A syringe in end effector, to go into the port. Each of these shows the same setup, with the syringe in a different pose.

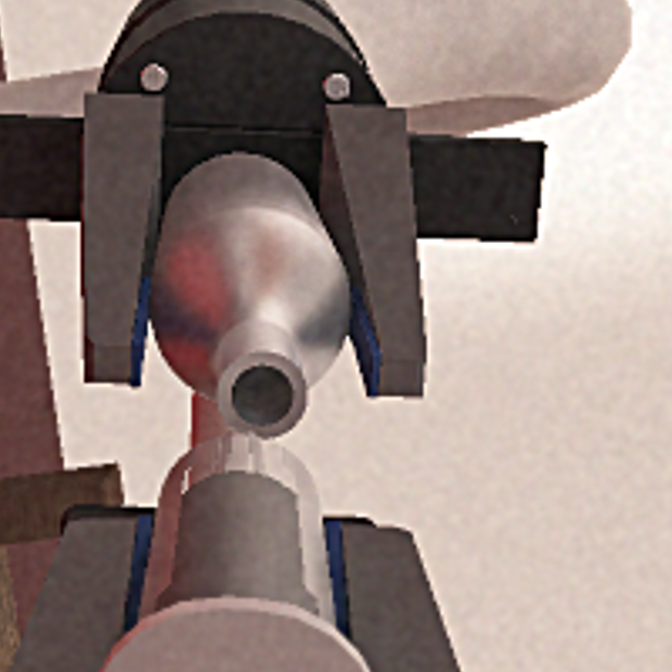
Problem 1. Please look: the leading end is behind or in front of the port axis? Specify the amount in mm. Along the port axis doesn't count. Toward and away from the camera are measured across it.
2.3 mm behind

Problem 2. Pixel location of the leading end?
[240, 448]

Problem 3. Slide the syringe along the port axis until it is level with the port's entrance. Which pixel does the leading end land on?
[238, 419]

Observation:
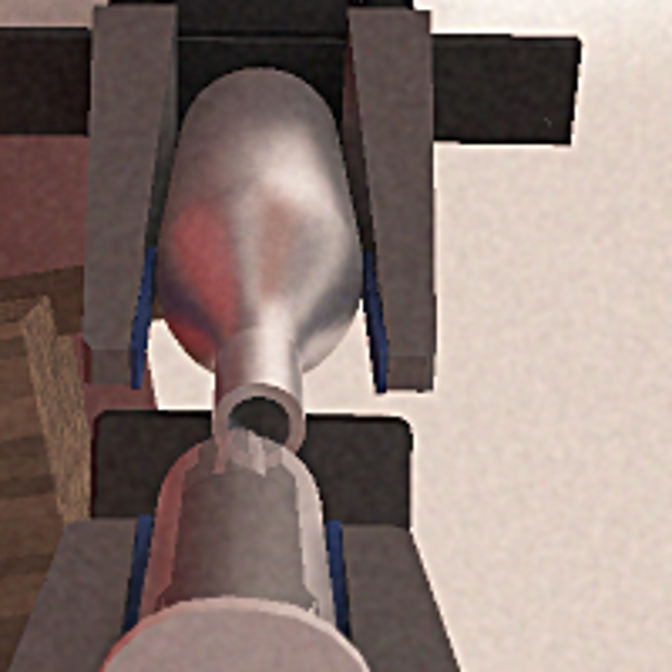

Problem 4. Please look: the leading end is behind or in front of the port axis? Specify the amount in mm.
0.0 mm

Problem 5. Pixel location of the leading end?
[240, 448]

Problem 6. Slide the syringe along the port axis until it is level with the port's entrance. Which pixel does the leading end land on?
[241, 425]

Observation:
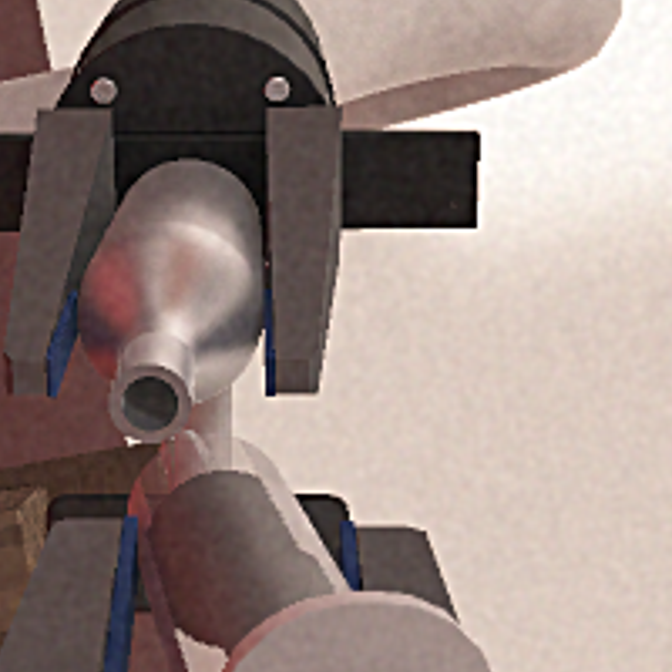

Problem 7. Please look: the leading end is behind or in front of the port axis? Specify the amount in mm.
3.9 mm in front

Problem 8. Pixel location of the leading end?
[181, 449]

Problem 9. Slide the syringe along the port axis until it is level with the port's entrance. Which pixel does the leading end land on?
[191, 379]

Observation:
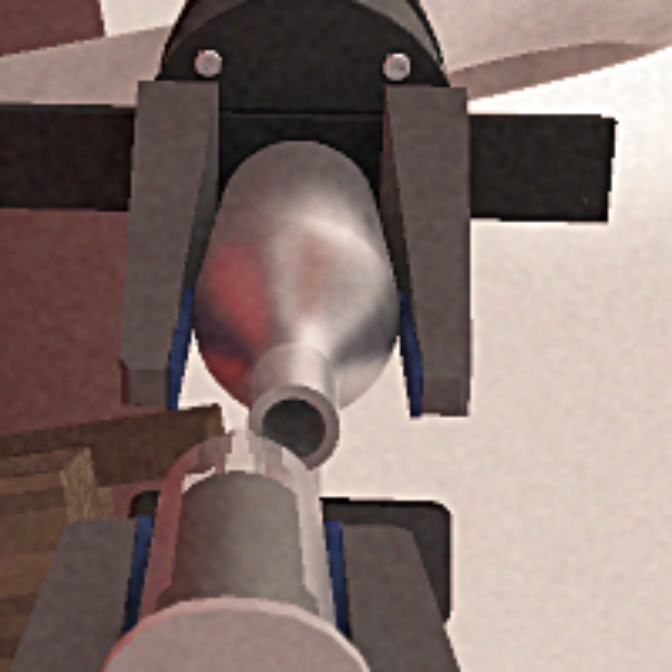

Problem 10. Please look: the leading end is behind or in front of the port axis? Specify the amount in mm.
0.3 mm behind

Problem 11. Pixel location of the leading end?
[240, 448]

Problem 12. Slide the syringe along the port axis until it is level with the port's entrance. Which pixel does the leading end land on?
[242, 428]

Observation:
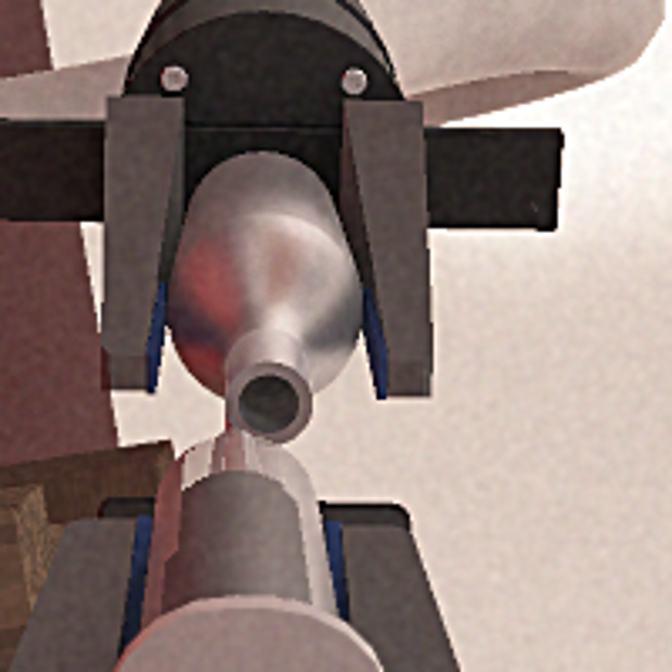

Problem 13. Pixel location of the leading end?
[234, 449]

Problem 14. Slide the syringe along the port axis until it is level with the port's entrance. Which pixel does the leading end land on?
[236, 404]

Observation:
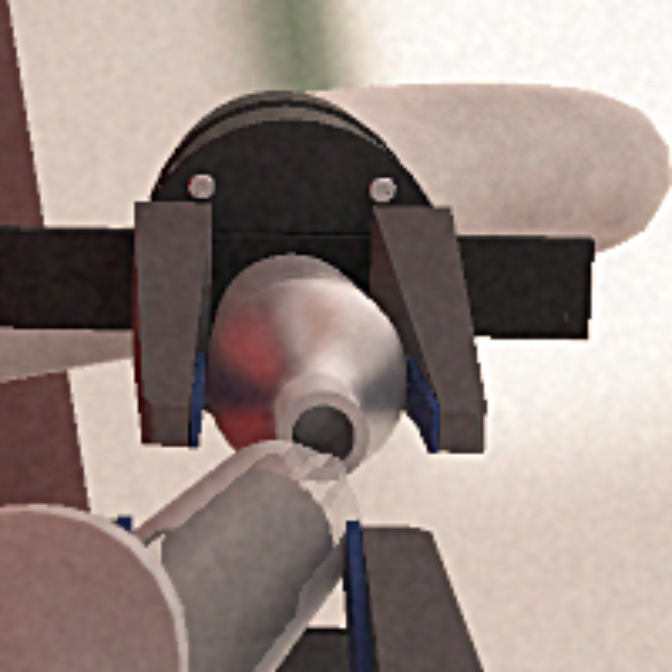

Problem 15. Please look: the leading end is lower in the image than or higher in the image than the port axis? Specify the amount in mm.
2.1 mm lower

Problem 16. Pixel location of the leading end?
[325, 474]

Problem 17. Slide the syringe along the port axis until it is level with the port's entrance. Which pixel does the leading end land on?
[320, 456]
